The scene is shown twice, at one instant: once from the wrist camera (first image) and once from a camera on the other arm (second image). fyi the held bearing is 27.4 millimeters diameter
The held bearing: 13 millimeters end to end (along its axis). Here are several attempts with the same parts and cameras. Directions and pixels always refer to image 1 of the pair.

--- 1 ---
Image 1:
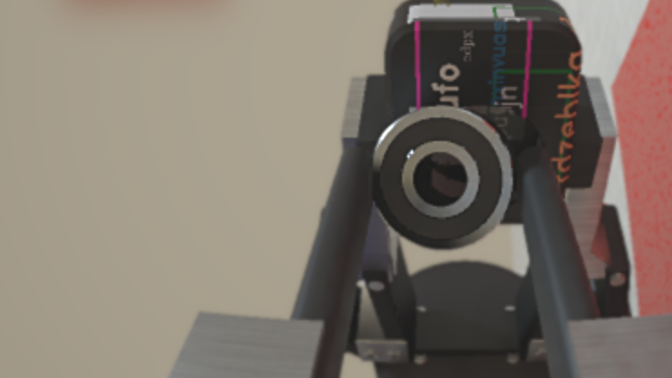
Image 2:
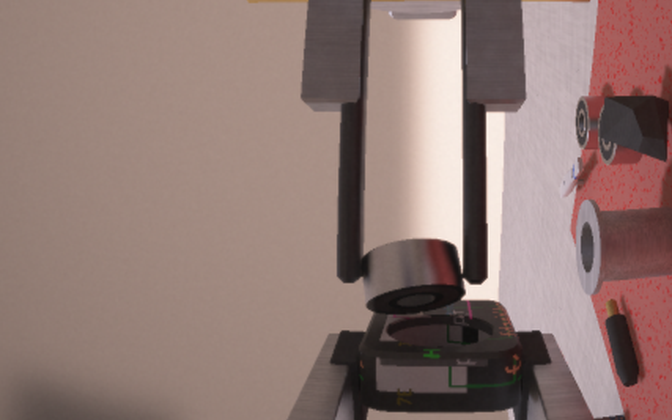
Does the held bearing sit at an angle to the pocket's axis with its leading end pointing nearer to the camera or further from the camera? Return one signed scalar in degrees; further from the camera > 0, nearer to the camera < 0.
+31.4
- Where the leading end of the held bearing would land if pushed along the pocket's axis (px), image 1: [451, 151]
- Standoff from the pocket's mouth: 7.5 mm

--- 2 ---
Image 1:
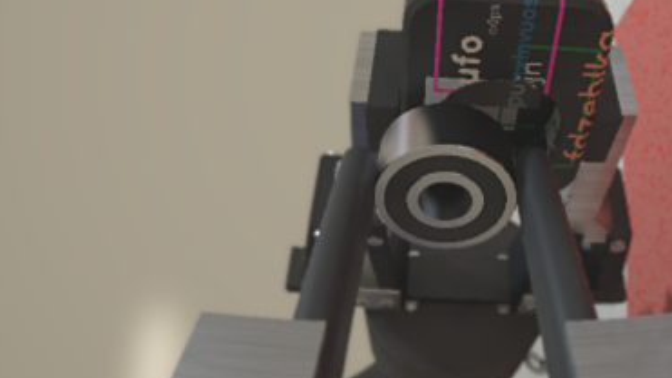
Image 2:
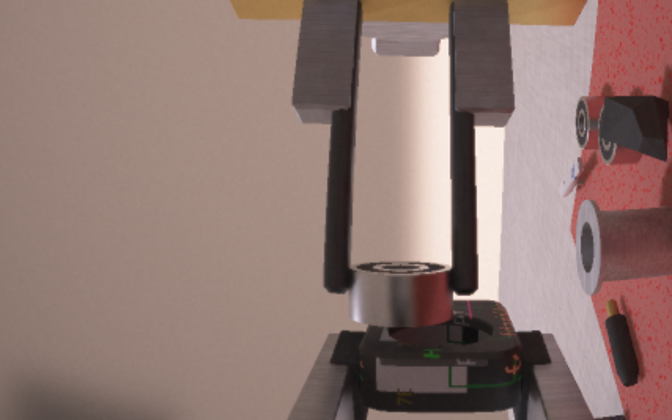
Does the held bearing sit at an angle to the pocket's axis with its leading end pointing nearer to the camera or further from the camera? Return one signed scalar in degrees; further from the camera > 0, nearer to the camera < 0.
+4.0
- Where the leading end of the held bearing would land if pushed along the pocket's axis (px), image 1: [446, 141]
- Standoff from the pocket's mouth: 4.8 mm

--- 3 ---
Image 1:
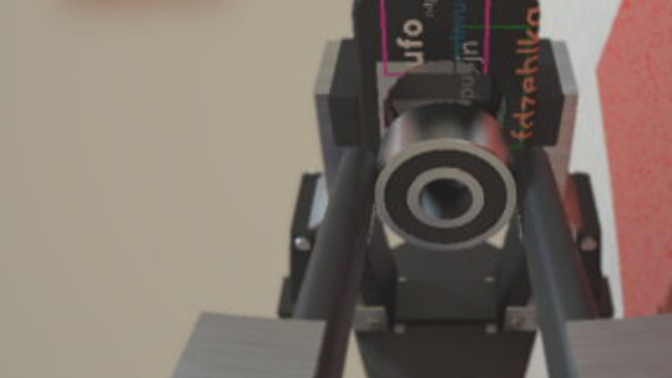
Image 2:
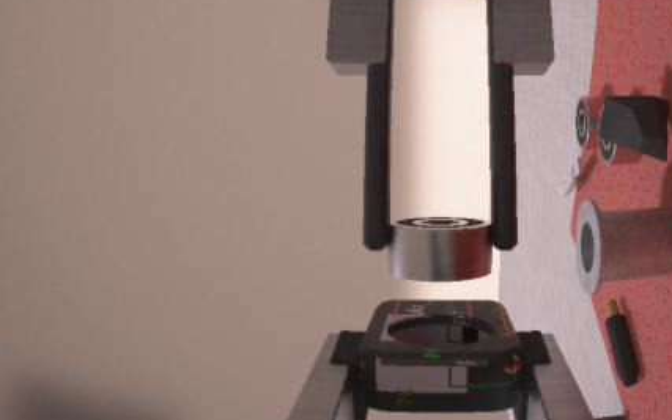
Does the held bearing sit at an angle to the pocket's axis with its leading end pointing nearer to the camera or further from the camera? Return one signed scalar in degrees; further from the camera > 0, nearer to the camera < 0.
0.0
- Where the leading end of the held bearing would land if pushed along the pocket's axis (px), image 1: [445, 116]
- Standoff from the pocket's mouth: 16.7 mm

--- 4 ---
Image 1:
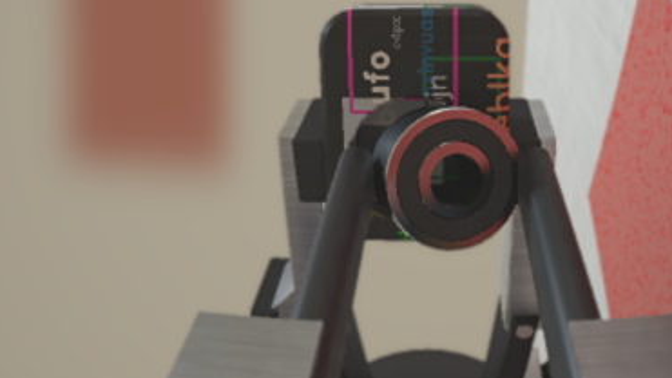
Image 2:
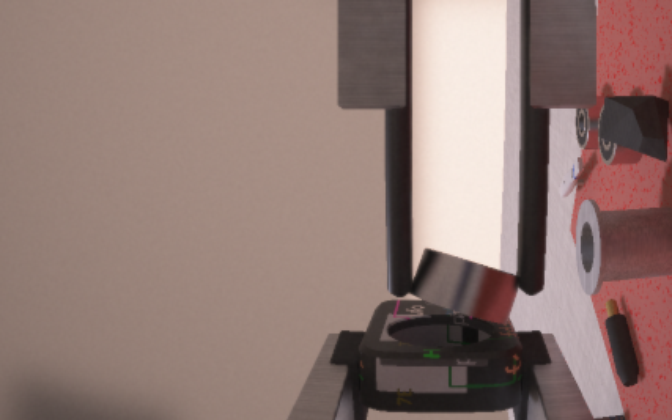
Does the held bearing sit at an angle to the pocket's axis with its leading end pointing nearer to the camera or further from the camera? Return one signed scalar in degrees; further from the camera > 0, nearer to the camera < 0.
+13.7
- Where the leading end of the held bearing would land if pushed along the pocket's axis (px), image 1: [435, 162]
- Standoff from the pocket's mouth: 6.0 mm

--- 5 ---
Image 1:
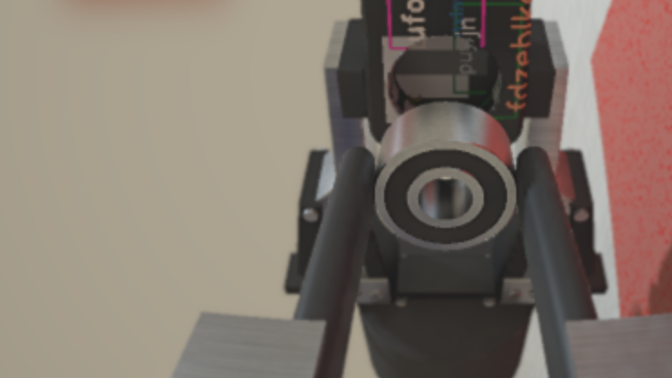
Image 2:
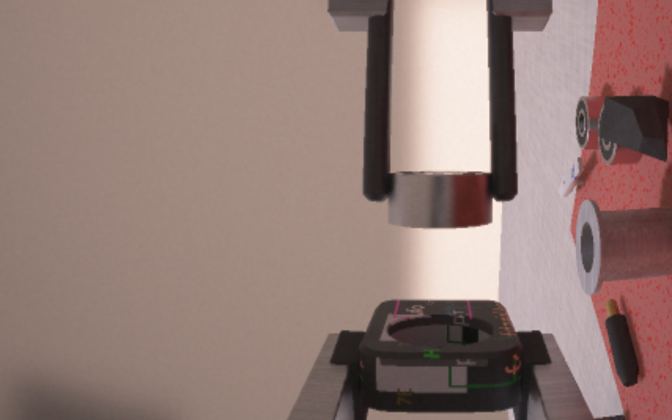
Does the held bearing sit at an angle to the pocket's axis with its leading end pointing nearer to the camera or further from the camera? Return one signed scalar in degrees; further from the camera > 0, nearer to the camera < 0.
+0.1
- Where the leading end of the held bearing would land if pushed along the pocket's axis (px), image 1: [445, 88]
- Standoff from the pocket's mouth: 30.0 mm

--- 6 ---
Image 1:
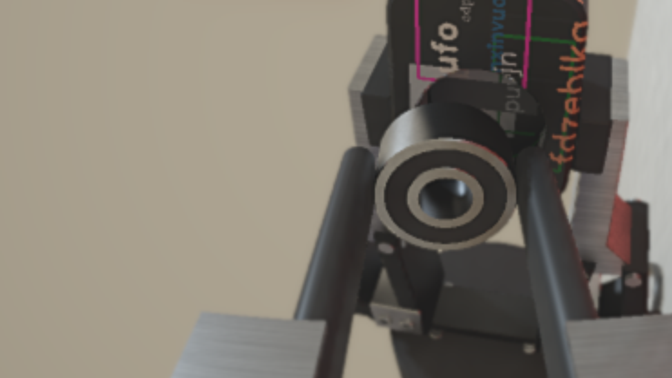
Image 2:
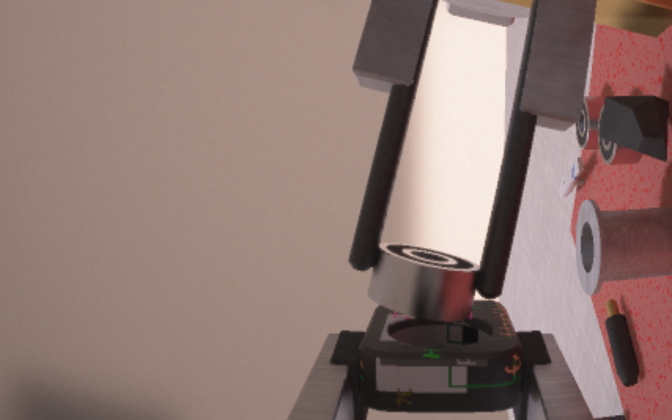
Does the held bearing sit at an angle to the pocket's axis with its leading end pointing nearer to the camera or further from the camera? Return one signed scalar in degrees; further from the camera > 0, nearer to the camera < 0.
+4.2
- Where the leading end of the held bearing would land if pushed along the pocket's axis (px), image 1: [453, 137]
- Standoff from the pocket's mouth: 8.2 mm
